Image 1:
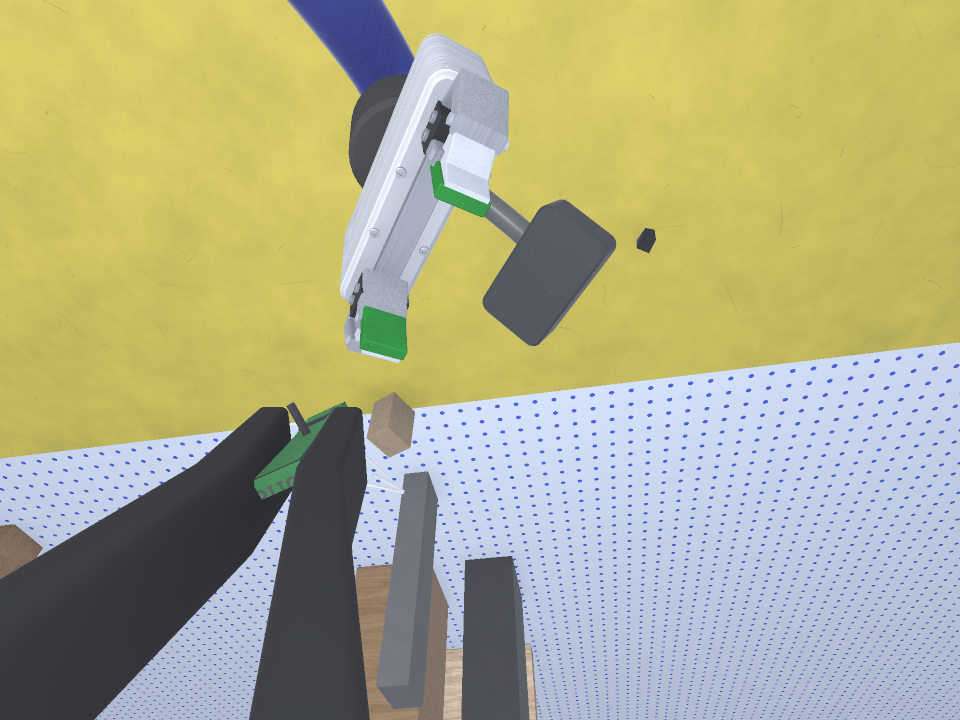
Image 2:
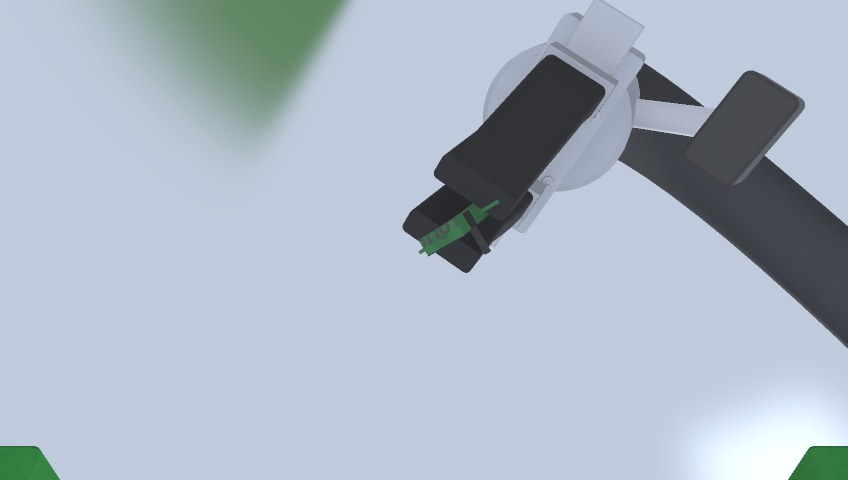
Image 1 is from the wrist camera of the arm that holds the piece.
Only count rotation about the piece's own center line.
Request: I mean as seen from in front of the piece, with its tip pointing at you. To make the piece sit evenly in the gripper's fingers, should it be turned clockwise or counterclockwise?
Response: counterclockwise
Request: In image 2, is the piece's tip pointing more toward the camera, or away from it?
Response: toward
